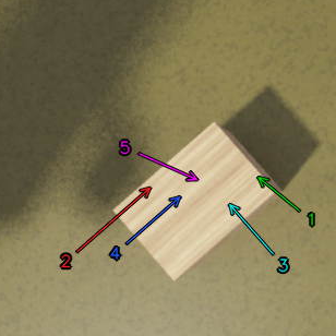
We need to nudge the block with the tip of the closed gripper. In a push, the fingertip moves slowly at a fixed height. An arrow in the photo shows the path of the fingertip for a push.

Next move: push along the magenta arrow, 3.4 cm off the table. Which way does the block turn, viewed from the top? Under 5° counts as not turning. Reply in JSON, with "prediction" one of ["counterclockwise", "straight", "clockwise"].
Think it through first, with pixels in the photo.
The push goes from (139, 153) to (196, 179).
In the photo, it goes mostly right.
The center of mass is at (205, 200). Projected to the push's height, it's at (199, 200).
The push's line passes above the center of mass.
Pushing right, above the center of mass, turns it clockwise.
Answer: {"prediction": "clockwise"}
